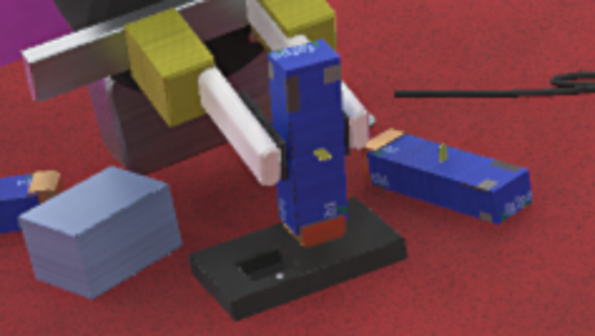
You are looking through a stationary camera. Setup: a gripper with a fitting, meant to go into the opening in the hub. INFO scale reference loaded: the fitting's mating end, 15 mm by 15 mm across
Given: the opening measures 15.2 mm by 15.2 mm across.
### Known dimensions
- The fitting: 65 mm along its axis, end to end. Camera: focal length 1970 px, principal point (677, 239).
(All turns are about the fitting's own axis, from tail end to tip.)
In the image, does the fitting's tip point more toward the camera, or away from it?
away
